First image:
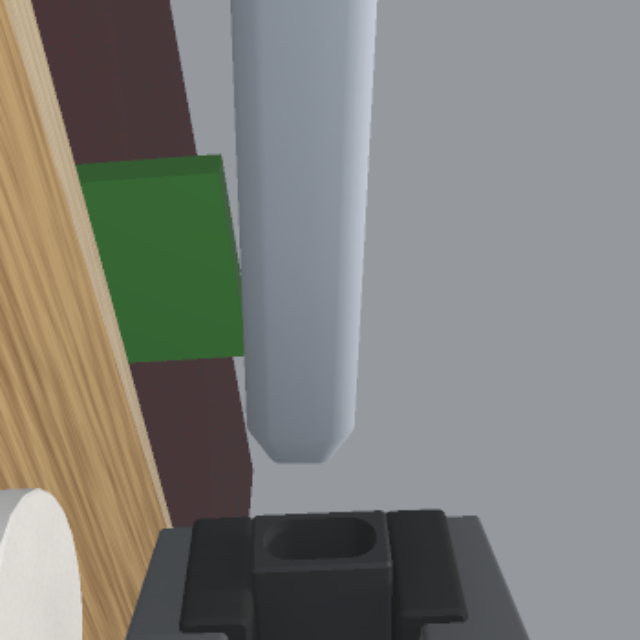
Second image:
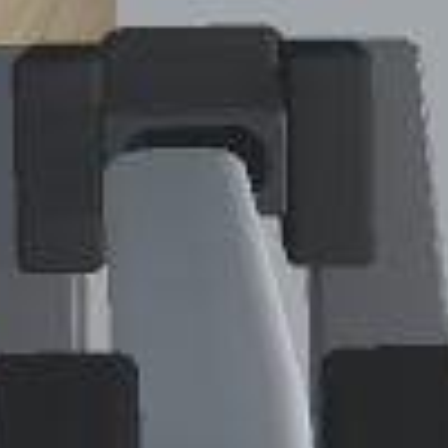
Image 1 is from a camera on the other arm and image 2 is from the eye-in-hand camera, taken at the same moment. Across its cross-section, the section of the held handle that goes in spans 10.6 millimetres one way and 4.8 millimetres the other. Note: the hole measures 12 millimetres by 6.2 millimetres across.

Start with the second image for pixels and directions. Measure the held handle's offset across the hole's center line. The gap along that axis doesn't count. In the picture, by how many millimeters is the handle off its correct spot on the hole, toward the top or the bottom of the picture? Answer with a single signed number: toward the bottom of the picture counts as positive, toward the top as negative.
-1.8 mm
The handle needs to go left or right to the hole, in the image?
Right
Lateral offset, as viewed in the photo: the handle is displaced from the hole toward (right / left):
Left
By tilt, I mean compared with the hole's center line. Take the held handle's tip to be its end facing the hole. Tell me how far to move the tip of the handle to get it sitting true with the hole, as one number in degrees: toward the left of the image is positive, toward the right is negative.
-3°
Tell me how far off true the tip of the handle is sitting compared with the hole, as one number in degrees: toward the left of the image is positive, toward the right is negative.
3°
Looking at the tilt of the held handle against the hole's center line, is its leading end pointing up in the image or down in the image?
up
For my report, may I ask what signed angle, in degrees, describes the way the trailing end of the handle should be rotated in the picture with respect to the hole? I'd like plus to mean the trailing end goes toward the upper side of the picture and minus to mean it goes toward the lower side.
+5°
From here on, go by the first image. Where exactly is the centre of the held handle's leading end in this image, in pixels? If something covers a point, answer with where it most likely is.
[300, 454]
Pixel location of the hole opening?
[319, 538]
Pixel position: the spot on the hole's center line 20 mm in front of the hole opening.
[313, 379]
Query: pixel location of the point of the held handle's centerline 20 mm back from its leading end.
[301, 286]
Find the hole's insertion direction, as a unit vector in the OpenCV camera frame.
[0.04, 0.82, 0.57]
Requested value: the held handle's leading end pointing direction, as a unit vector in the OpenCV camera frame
[-0.01, 0.77, 0.64]
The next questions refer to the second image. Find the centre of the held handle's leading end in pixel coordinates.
[172, 167]
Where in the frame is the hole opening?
[194, 165]
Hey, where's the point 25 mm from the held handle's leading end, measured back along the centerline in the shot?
[189, 273]
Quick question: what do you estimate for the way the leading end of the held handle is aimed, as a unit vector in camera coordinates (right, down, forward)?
[-0.06, -0.24, 0.97]
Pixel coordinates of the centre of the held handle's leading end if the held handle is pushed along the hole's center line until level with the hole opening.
[173, 143]
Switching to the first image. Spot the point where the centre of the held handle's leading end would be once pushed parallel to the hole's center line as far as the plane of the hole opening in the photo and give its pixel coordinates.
[304, 527]
